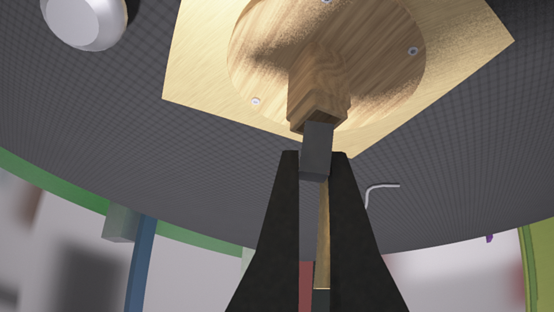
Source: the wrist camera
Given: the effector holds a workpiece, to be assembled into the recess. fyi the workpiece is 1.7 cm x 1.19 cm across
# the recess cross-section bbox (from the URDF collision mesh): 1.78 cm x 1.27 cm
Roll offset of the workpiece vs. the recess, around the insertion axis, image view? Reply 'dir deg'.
ccw 26
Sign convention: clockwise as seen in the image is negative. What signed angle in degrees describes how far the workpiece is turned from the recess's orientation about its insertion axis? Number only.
26
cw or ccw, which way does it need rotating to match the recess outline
cw
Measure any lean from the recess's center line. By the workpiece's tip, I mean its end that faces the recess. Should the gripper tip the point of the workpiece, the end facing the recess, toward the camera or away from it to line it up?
Away from it
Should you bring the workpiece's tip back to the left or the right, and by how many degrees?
The left, 7°
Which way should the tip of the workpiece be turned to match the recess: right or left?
Left
